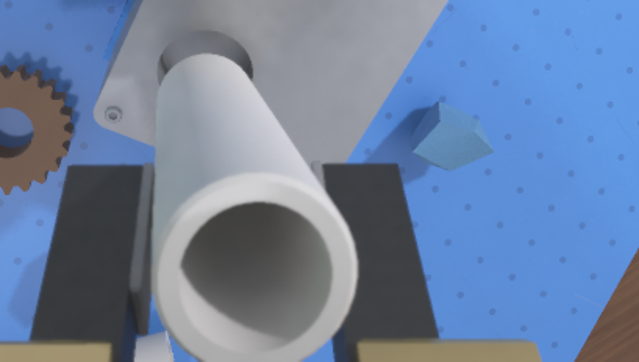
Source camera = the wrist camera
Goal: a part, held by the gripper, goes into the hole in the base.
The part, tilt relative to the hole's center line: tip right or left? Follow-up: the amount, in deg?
4° left
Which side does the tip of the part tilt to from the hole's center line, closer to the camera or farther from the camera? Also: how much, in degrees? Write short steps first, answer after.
Tip at (206,102)
50 mm back along its center line: (223,161)
If it were straight, that would be at (198,242)
The difference has a component of 72.0 px closer to the camera
At about 4.33 px/mm, that's 72.0 / 4.33 = 16.6 mm
Its tail end leans asin(16.6 / 50) = 19° that way, so its tip points farther from the camera
Answer: 19° farther
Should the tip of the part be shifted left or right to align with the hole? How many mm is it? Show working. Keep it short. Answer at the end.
Tip at (206,102), hole at (205,73)
Gap along the axis ≈ 10.7 mm
Pushed straight in, it lands at (207,81)
Its miss has a component of 2.7 px right
Scale that way ≈ 3.73 px/mm
Offset = 2.7 / 3.73 = 0.7 mm
Answer: 0.7 mm left
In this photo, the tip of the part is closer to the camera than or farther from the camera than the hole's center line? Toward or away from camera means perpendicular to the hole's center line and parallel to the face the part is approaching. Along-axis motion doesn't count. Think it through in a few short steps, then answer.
Tip at (206,102), hole at (205,73)
Gap along the axis ≈ 10.7 mm
Pushed straight in, it lands at (207,81)
Its miss has a component of 7.9 px farther from the camera
Scale that way ≈ 3.27 px/mm
Offset = 7.9 / 3.27 = 2.4 mm
Answer: Farther
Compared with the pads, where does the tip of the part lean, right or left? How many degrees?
6° left
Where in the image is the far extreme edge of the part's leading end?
(204,150)
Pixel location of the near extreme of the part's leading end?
(207,54)
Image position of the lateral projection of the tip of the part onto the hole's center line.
(203,94)
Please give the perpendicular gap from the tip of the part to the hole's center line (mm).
2.5
